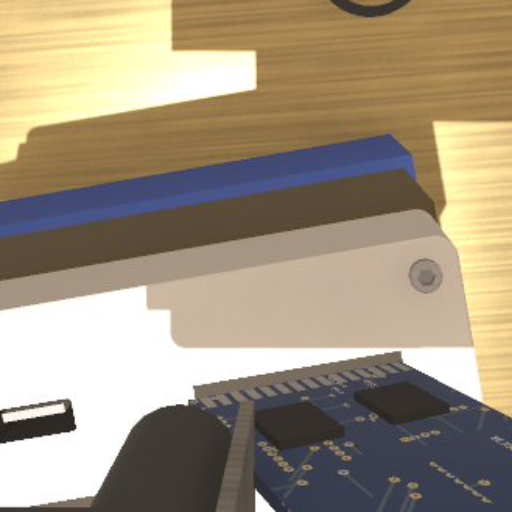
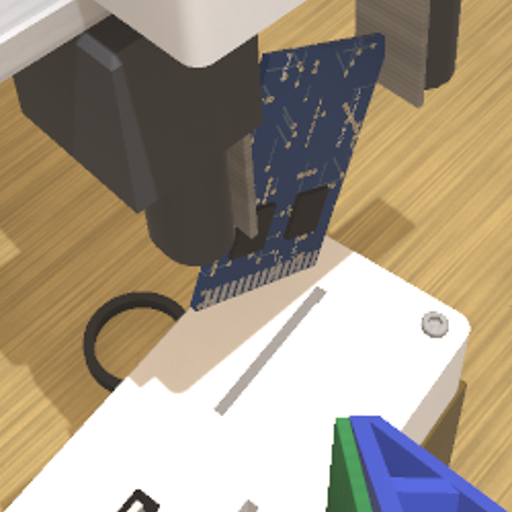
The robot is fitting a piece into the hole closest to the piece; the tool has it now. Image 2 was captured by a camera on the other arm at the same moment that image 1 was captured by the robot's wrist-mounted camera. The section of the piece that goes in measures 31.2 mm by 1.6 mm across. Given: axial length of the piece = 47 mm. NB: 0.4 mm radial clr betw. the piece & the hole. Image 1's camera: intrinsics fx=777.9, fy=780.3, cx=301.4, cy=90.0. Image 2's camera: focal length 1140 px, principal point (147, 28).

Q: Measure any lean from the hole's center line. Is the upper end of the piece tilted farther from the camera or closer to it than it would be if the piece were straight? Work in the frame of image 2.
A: farther
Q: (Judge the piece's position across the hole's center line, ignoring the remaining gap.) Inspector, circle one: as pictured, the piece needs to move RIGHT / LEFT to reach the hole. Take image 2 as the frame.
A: Right
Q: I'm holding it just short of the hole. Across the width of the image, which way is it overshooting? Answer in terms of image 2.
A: To the left.
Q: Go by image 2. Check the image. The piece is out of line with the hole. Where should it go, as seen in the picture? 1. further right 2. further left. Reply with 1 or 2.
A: 1
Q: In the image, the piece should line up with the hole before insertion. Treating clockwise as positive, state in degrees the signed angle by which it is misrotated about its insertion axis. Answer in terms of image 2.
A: +10°
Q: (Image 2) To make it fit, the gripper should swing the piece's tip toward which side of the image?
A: Right
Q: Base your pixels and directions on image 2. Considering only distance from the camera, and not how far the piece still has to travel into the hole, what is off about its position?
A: It is too far from the camera
